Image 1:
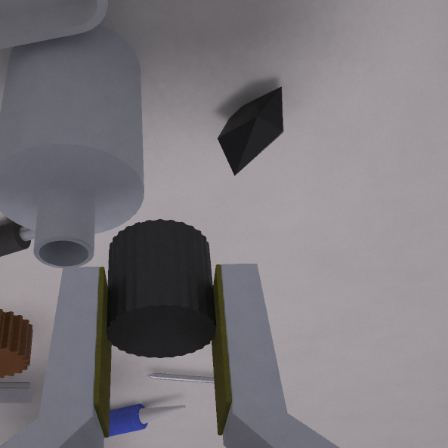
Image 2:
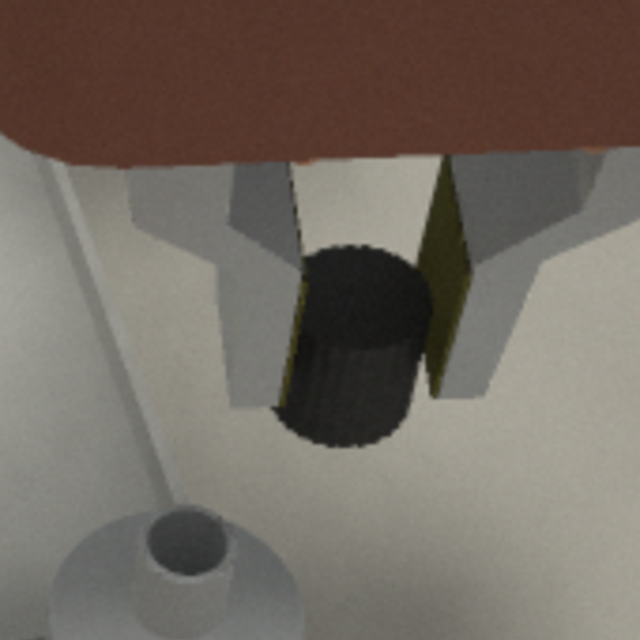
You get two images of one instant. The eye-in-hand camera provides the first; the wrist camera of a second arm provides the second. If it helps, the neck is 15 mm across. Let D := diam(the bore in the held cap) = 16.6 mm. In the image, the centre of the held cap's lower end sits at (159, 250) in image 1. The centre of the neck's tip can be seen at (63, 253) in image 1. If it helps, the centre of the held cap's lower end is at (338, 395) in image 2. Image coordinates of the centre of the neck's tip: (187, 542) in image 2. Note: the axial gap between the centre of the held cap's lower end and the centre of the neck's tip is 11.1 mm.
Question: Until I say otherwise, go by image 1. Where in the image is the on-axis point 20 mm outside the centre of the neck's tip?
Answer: (59, 328)
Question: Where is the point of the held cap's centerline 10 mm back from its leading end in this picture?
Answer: (160, 290)
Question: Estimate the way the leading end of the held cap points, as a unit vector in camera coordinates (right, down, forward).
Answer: [-0.02, -0.76, 0.65]
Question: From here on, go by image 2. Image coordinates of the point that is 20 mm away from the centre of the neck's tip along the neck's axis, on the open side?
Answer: (201, 457)
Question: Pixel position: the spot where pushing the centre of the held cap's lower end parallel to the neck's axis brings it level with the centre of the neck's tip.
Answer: (327, 443)
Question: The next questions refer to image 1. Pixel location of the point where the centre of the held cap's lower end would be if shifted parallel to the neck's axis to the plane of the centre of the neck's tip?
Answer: (157, 208)
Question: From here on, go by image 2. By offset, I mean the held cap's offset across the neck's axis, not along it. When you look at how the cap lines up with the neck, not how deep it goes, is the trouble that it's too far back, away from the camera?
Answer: Yes
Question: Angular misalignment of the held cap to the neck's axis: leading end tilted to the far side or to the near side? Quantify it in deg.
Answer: 3° to the near side
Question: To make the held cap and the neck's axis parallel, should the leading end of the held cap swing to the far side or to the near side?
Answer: Far side
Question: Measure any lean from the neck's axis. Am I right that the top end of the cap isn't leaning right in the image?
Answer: Yes
